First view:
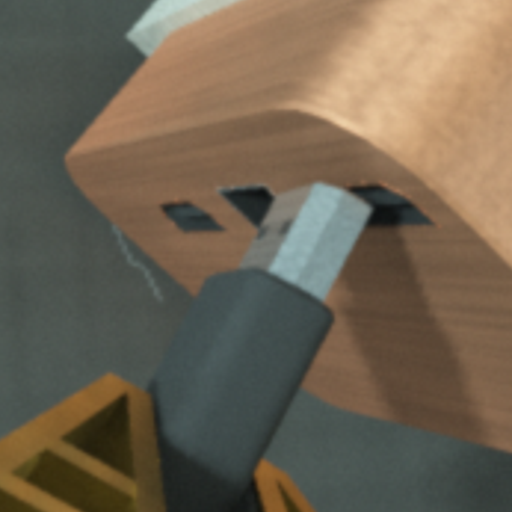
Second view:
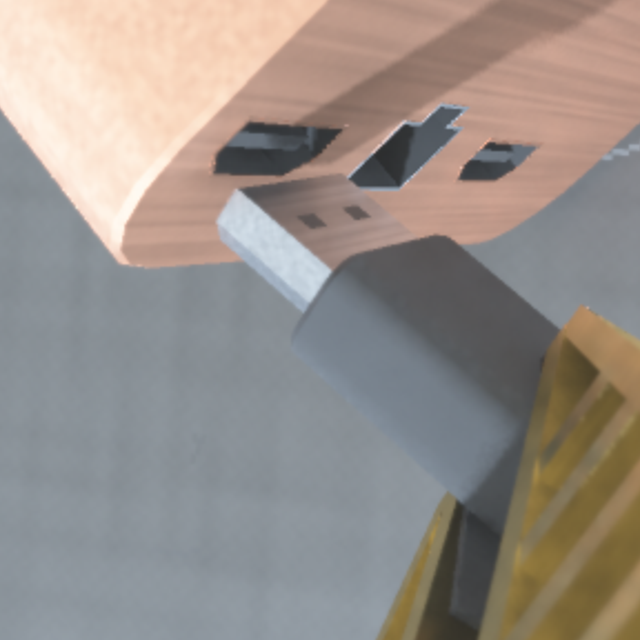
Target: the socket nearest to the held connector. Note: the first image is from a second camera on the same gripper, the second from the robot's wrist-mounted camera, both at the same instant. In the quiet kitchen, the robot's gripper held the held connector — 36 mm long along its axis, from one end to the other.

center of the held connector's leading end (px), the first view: (319, 199)
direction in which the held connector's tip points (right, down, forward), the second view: [-0.74, -0.61, 0.28]
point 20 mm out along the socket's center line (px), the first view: (224, 391)
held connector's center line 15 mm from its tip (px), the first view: (236, 355)

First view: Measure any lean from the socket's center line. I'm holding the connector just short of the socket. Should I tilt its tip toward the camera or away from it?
Away from the camera.

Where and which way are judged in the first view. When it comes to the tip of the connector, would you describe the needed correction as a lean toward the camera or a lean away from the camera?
Away
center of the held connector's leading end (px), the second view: (273, 204)
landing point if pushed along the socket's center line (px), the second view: (255, 182)
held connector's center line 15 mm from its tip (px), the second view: (434, 343)

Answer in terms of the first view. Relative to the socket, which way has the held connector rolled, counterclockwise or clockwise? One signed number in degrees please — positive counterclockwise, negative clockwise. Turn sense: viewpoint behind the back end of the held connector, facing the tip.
+6
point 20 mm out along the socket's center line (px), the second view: (459, 380)
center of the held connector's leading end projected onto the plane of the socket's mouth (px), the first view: (334, 181)
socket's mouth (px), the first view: (371, 206)

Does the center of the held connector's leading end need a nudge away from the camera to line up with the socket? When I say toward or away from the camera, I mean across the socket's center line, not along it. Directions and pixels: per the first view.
no

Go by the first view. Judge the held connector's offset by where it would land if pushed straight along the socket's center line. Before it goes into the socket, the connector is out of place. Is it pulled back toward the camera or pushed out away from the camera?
Pushed out

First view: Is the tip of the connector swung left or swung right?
It's swung left.

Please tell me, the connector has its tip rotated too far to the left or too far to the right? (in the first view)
Too far to the left.
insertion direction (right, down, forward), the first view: [0.63, -0.76, 0.16]
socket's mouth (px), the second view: (273, 150)

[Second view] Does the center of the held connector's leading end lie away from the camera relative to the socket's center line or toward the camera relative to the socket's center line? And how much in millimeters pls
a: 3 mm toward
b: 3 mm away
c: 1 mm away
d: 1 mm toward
b

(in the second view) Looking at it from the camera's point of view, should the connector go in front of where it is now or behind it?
front

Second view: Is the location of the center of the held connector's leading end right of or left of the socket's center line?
left

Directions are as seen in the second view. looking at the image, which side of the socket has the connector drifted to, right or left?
left

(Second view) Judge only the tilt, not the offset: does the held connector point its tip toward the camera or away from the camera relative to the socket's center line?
away
